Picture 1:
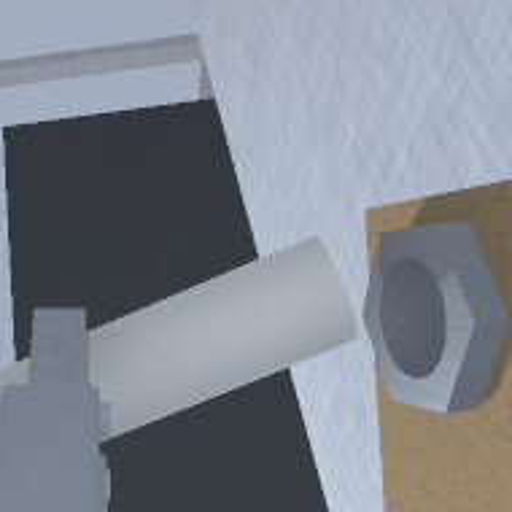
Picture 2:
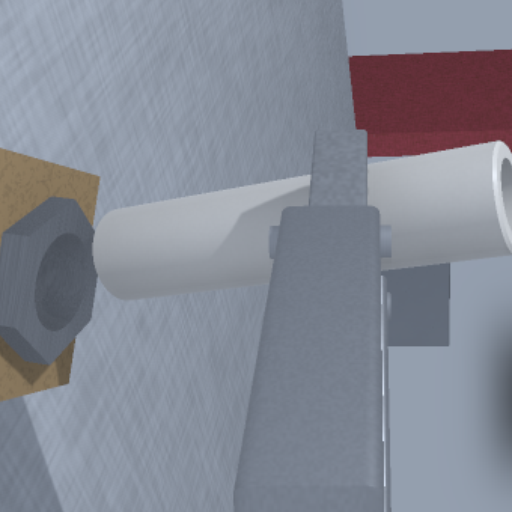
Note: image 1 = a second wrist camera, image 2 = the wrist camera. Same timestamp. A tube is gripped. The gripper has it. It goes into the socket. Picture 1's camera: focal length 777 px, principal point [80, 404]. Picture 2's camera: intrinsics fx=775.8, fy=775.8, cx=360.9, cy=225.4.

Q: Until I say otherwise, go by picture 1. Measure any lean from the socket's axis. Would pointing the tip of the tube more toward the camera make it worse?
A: Yes
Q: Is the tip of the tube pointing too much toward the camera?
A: Yes
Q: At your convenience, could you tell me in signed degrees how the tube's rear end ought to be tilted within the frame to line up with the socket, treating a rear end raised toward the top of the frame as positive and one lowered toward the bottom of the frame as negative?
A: +15°
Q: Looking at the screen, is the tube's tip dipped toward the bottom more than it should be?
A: No
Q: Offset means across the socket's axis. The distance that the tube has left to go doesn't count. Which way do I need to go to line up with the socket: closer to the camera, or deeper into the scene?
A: Closer to the camera.
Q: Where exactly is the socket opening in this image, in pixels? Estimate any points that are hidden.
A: [410, 318]
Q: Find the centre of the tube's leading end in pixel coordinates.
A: [333, 288]
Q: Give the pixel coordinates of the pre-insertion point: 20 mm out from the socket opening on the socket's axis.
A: [303, 333]
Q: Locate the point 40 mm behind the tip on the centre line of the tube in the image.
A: [133, 370]
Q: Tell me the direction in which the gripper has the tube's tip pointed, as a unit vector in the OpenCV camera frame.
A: [0.91, -0.37, -0.18]
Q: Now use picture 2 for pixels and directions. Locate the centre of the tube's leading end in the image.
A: [126, 254]
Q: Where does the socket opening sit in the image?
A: [62, 281]
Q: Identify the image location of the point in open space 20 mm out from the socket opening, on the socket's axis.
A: [149, 294]
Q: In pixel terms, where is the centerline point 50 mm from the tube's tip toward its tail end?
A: [323, 225]
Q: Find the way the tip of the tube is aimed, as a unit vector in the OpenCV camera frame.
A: [-0.91, 0.13, 0.40]
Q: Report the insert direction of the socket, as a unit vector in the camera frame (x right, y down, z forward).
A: [-0.98, -0.12, 0.14]
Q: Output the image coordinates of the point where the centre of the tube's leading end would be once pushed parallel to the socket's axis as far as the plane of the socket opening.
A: [83, 248]
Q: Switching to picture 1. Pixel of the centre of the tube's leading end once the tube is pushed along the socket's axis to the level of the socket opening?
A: [386, 281]
